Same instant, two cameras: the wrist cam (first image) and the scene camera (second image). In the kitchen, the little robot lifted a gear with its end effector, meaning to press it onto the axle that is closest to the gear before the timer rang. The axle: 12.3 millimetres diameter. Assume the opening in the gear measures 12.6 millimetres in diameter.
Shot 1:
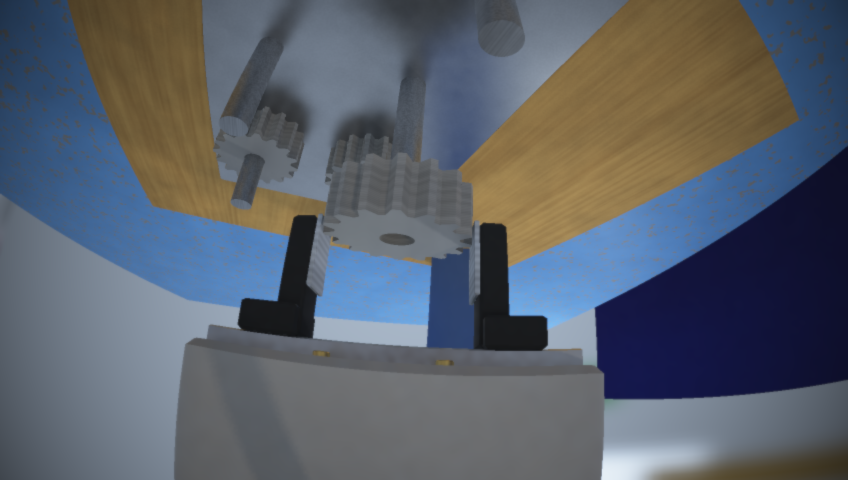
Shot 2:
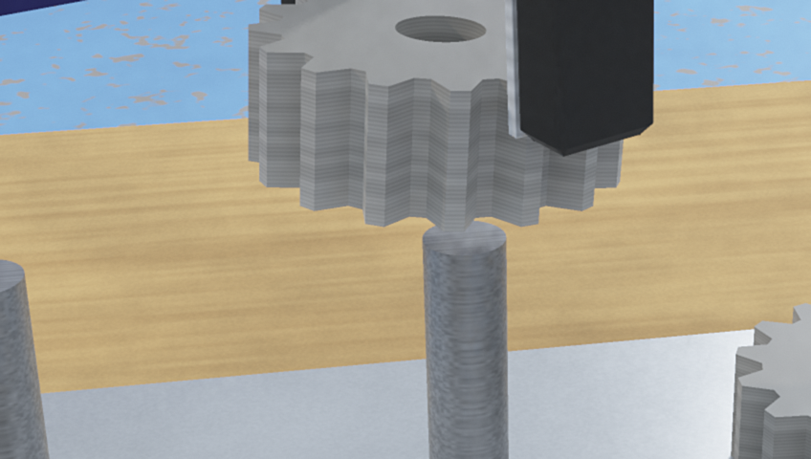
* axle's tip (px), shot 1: (404, 167)
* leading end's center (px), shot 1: (401, 191)
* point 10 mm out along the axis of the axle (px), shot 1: (402, 189)
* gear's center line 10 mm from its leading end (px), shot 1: (399, 216)
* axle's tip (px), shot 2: (464, 237)
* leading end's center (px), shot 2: (435, 158)
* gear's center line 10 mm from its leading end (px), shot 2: (438, 90)
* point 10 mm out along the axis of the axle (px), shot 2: (462, 174)
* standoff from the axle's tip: 13.5 mm
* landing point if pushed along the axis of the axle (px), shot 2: (437, 244)
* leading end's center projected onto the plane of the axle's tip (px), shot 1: (404, 161)
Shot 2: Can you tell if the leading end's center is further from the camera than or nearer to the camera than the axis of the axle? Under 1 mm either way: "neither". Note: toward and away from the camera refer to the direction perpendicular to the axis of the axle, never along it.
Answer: nearer
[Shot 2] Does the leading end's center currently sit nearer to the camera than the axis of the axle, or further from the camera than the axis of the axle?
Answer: nearer
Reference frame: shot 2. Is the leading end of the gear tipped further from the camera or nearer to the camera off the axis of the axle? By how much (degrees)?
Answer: 1 degree nearer
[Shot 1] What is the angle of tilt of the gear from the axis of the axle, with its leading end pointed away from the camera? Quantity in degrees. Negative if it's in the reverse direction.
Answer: -4
